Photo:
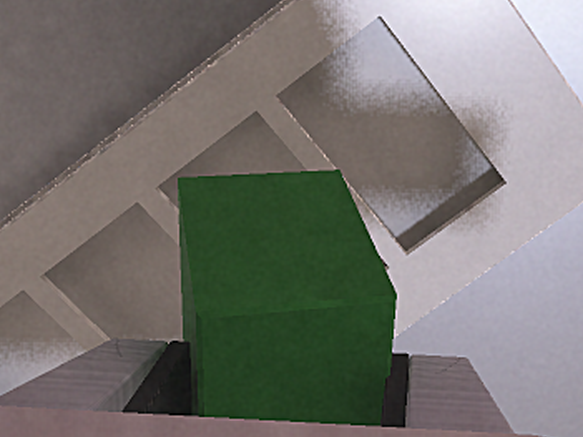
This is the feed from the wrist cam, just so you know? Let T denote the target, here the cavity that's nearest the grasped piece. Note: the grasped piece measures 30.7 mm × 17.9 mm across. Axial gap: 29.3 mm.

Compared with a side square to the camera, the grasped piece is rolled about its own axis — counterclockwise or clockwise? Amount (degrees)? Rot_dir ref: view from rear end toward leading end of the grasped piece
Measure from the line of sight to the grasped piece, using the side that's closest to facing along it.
12 degrees clockwise
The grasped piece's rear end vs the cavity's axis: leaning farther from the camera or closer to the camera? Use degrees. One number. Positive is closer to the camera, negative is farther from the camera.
-7
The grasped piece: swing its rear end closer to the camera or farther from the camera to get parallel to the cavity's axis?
closer
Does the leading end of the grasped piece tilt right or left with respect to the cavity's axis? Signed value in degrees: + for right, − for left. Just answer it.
-10
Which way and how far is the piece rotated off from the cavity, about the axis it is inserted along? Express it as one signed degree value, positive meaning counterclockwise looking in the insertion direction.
-40°
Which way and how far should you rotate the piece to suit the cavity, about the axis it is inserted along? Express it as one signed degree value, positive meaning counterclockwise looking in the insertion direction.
+40°
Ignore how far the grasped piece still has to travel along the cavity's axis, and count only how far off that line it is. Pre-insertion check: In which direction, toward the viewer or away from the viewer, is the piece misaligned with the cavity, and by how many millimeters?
Toward the viewer, 4.3 mm
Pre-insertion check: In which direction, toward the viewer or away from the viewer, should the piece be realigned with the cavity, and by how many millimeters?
Away from the viewer, 4.3 mm
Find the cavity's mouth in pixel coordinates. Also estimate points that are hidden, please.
[275, 229]
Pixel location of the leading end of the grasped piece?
[258, 287]
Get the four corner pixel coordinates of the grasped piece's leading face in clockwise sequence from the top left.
[181, 179], [334, 171], [324, 380], [188, 395]
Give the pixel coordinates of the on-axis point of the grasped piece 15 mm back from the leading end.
[277, 365]
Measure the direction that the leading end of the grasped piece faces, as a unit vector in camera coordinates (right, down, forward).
[-0.27, -0.47, 0.84]
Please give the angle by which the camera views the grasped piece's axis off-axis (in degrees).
34
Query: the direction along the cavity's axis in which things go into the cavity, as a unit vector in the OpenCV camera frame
[-0.11, -0.35, 0.93]
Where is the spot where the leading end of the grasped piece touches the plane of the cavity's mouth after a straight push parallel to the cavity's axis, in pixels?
[266, 201]
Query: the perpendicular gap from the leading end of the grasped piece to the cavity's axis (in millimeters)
4.7
